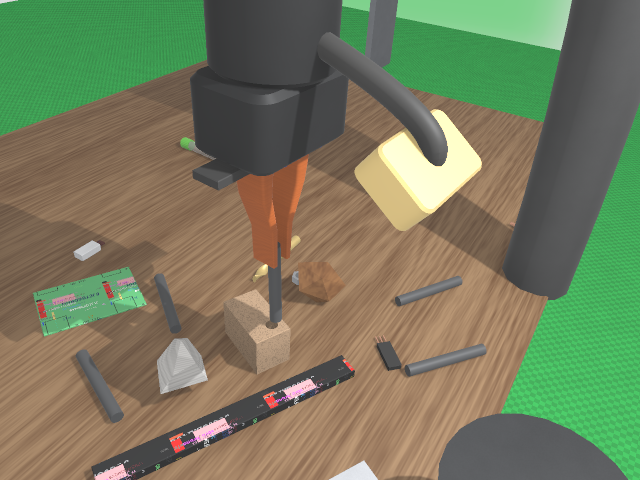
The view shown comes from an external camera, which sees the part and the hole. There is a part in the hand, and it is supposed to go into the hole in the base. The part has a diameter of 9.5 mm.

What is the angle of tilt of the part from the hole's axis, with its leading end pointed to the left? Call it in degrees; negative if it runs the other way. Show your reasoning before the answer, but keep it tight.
Leading end at [275, 318]
30 mm back along its center line: [275, 290]
If it were straight, that would be at [276, 289]
The difference has a component of 1.2 px to the left
At about 1.34 px/mm, that's 1.2 / 1.34 = 0.9 mm
Its upper end leans asin(0.9 / 30) = 2° that way, so its leading end points to the right
Final answer: -2
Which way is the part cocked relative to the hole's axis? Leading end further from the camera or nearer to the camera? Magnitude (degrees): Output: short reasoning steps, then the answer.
If it were straight, the part would be seen about 46° from end-on
It's seen about 44° from end-on
Its upper end leans 46 - 44 = 2° nearer to the camera, so its leading end points further from the camera
Final answer: Further, 2 deg
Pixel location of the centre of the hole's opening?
[271, 324]
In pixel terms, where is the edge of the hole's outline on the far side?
[271, 320]
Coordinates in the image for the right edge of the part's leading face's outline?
[282, 318]
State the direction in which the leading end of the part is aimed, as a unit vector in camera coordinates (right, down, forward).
[-0.03, 0.79, 0.61]
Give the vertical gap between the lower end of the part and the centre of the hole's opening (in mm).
6.6 mm
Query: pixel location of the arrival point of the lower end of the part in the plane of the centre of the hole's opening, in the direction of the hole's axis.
[275, 324]
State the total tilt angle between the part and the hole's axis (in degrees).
3 deg
